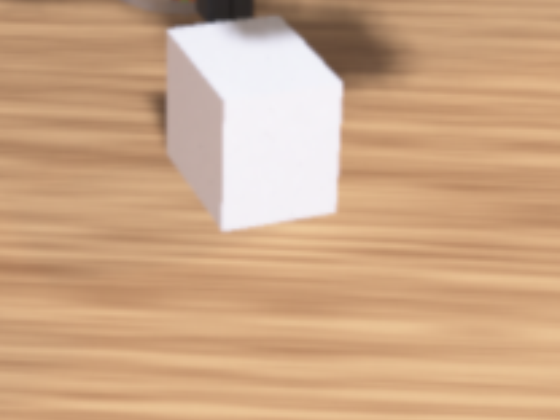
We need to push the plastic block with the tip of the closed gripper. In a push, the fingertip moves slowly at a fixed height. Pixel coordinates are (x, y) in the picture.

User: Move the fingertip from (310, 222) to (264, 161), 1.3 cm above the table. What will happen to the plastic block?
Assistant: It slides along with almost no turn.
